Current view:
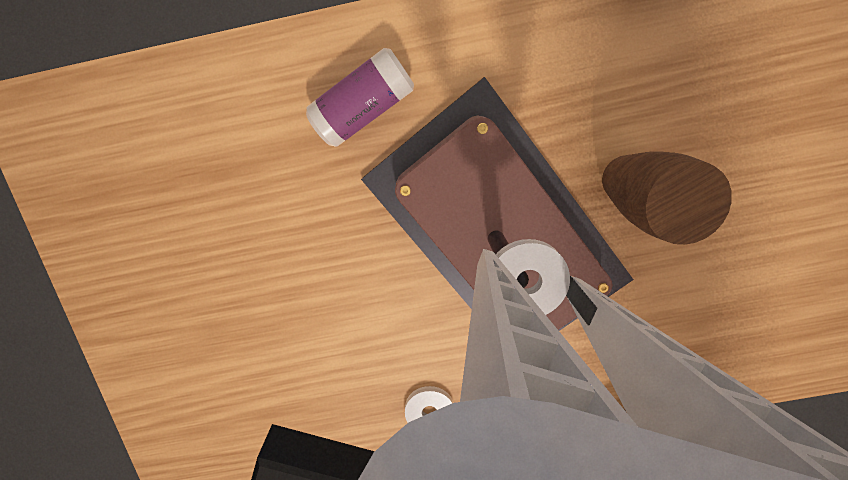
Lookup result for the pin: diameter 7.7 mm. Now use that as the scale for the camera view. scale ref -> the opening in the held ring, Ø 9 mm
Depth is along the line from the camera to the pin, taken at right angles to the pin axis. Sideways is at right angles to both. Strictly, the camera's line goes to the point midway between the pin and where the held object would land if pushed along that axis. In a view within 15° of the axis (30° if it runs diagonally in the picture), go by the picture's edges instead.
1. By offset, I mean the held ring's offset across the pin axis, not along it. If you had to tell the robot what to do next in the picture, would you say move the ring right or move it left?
I'd say move it left.
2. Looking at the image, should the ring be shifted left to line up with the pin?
Yes
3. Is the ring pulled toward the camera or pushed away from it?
pulled
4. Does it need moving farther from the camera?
Yes.
